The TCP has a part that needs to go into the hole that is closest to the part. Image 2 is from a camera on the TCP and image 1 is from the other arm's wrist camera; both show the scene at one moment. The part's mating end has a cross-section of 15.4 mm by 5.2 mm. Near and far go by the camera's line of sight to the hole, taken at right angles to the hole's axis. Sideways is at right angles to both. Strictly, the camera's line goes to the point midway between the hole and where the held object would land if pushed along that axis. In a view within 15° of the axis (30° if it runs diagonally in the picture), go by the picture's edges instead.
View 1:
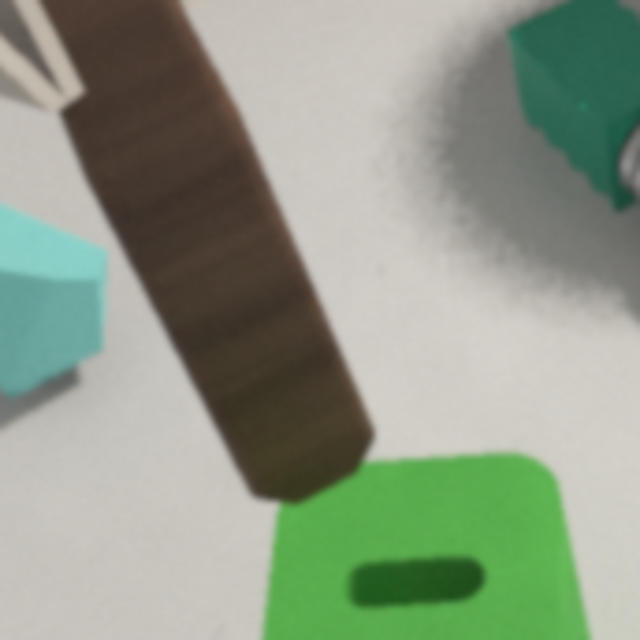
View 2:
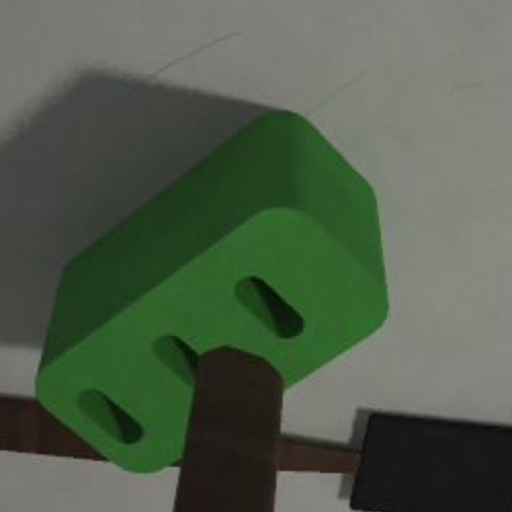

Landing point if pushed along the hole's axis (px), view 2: (245, 287)

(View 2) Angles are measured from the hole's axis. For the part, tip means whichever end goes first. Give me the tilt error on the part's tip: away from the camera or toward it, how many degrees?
Away from the camera, 3°

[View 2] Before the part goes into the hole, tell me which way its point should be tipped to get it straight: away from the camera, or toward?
Toward
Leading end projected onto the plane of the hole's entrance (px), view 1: (359, 587)
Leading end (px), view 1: (322, 480)
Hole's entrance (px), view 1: (414, 581)
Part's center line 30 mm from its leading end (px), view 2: (228, 471)
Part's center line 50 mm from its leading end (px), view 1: (172, 165)
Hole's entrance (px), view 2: (269, 308)
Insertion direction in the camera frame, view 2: [0.05, -0.56, 0.83]
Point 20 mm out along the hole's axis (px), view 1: (383, 481)

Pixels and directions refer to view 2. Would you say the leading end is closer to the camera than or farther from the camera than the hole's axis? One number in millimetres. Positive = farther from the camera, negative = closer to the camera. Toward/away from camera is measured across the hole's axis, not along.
-4.7

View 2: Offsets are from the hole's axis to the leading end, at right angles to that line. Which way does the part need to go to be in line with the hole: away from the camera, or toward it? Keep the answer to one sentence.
It needs to go away from the camera.

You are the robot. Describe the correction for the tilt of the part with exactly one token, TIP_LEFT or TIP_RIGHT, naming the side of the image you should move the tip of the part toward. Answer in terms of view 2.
TIP_LEFT

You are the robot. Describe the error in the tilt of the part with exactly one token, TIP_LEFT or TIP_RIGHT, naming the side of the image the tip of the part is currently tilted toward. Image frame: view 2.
TIP_RIGHT
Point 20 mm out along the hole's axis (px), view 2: (268, 375)
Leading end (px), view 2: (242, 358)
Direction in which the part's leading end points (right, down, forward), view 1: [0.07, 0.61, 0.79]
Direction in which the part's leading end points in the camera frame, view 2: [0.10, -0.52, 0.85]

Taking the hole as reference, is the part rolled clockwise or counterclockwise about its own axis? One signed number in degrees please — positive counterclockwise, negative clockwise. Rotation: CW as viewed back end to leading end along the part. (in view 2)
29
